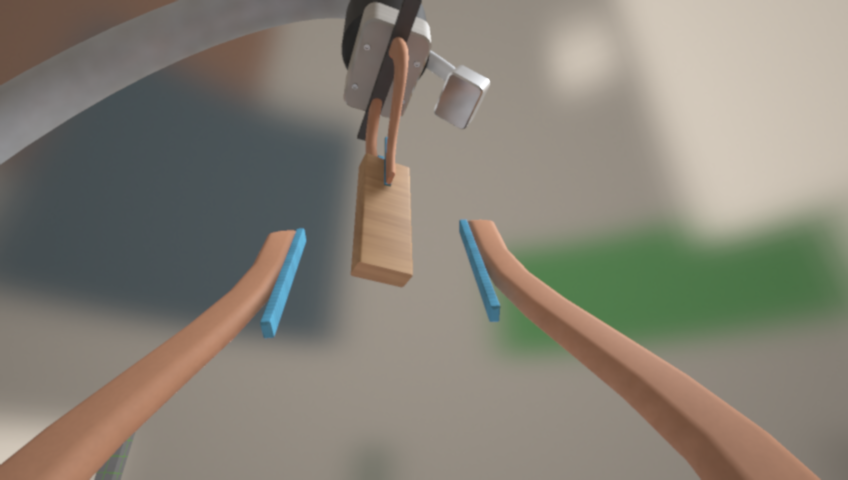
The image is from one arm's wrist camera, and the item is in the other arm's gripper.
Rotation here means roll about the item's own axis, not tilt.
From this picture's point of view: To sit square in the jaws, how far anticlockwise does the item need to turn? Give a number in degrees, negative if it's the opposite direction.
5
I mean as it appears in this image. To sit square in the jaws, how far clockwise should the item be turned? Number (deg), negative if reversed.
-5
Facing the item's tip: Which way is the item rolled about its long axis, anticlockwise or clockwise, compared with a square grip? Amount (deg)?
5° clockwise
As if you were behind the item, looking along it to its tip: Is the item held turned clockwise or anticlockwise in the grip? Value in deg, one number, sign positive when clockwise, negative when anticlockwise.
-5
